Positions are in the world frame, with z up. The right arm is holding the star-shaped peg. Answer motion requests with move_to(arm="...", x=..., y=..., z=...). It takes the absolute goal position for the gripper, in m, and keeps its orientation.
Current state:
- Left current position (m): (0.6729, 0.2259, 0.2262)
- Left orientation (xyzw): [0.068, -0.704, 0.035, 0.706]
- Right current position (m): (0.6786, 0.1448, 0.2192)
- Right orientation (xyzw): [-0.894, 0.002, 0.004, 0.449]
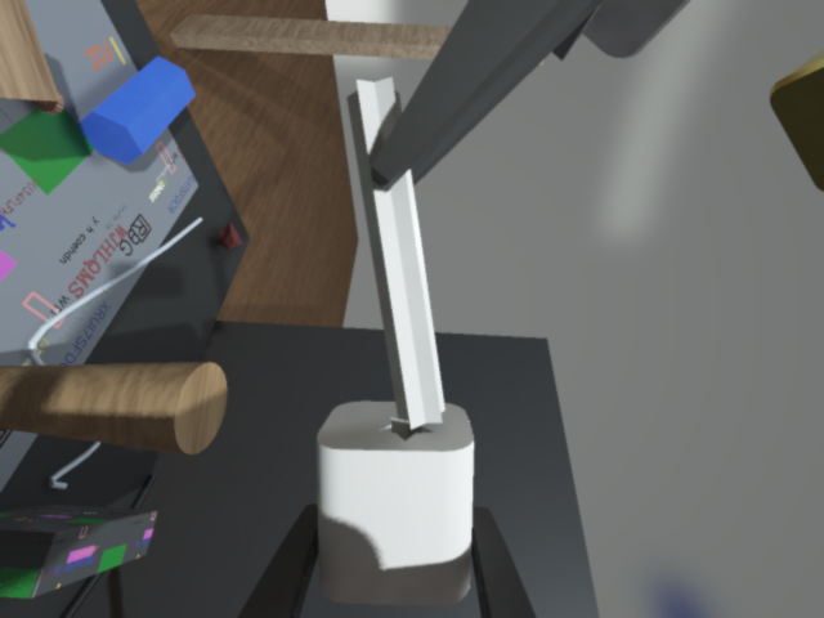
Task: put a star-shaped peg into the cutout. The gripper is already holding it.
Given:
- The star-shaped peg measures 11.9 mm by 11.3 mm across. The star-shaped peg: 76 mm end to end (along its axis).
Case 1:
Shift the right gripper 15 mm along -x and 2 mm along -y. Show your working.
Now at (0.6786, 0.1448, 0.2192)
Move by (-0.0150, -0.0020, 0.0000)
x: 0.6786 - 0.0150 = 0.6636
y: 0.1448 - 0.0020 = 0.1428
z: 0.2192 + 0.0000 = 0.2192
Final answer: move_to(arm="right", x=0.6636, y=0.1428, z=0.2192)
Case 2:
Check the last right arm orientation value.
[-0.894, 0.002, 0.004, 0.449]
